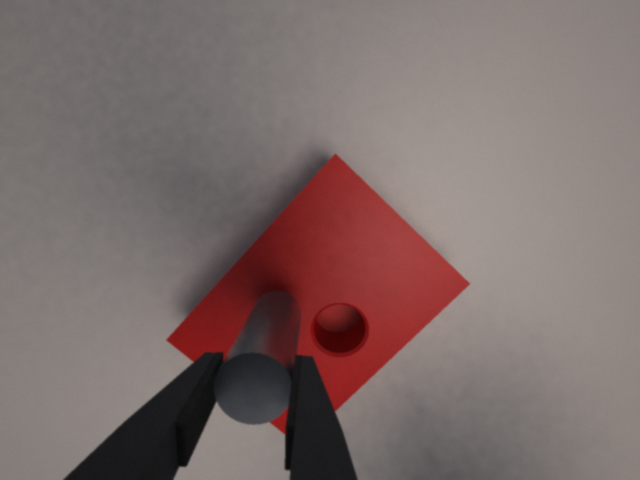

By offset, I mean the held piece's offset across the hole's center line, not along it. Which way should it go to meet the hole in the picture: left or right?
Right
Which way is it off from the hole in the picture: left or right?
Left
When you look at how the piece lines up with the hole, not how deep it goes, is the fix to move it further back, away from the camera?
Yes
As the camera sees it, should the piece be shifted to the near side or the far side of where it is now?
the far side
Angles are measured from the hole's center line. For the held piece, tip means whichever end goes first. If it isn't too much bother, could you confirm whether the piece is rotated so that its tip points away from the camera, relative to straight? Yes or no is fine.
Yes
